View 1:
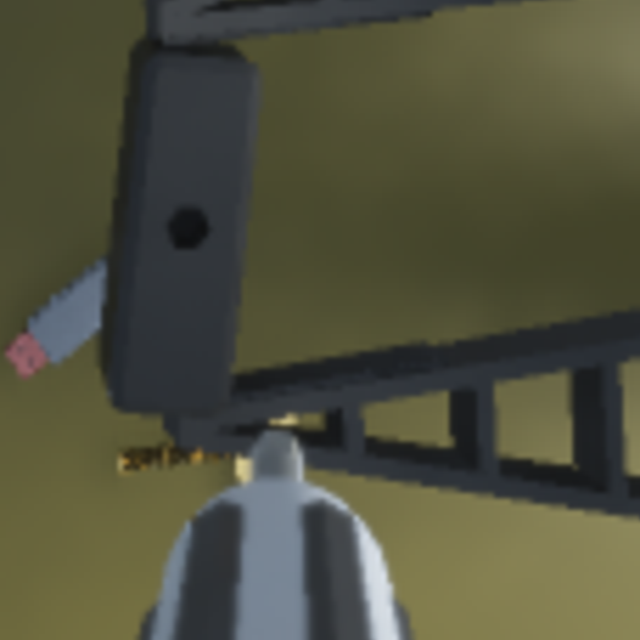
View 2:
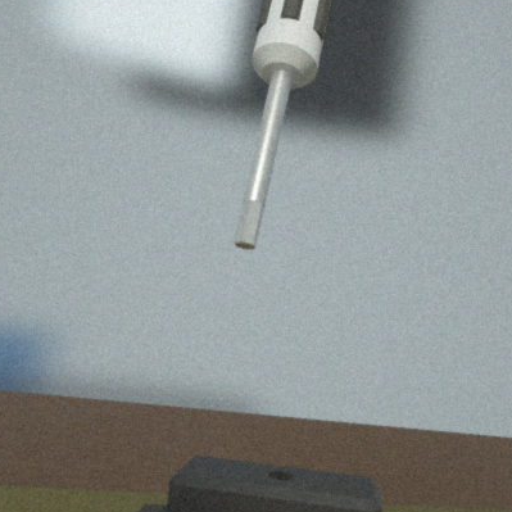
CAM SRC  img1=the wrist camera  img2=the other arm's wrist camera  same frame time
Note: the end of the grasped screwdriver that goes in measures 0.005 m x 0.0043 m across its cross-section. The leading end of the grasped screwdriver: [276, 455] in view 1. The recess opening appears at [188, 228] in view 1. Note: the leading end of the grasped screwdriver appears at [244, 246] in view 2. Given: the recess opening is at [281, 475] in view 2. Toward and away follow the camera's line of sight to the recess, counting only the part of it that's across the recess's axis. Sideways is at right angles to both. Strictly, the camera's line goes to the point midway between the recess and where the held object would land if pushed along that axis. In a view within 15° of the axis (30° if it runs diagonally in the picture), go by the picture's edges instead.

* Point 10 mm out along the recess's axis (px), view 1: [200, 249]
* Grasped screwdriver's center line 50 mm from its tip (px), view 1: [275, 614]
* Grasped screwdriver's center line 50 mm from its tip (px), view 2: [286, 57]
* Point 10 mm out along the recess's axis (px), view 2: [283, 423]
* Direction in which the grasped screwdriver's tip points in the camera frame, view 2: [-0.19, 0.93, -0.31]
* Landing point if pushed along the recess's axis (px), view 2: [229, 475]
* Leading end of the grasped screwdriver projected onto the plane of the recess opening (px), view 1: [206, 317]
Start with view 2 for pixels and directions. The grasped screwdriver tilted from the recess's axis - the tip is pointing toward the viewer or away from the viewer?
Toward
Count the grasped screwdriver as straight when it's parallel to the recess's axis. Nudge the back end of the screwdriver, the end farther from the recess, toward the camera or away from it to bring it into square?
Toward the camera
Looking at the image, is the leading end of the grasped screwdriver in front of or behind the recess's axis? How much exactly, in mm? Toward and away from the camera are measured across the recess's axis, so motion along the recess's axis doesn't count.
In front, 1.4 mm
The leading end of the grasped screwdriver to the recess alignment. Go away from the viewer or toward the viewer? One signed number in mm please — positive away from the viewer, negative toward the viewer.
+1.4
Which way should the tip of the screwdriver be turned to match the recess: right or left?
Right
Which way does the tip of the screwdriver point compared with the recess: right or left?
Left
